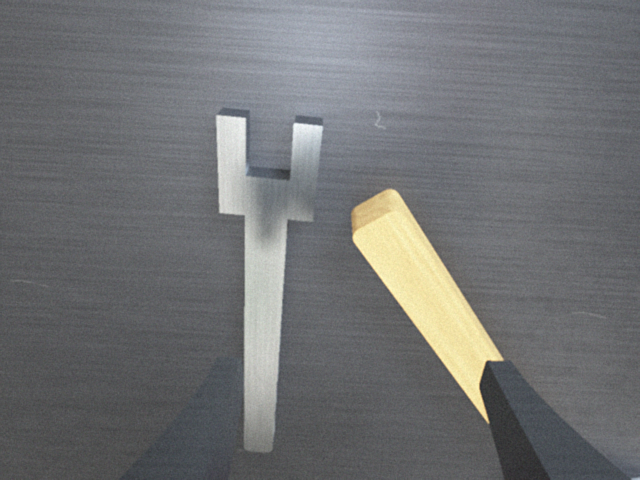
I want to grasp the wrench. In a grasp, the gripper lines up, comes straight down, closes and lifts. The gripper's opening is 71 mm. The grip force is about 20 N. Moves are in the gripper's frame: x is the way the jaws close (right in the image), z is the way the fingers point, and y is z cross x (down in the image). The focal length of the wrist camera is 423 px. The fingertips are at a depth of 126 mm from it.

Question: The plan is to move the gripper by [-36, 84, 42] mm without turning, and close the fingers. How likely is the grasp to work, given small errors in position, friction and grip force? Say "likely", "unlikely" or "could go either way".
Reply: likely

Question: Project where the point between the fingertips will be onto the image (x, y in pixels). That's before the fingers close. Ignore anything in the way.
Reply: [274, 417]

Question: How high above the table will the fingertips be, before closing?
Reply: 5 mm
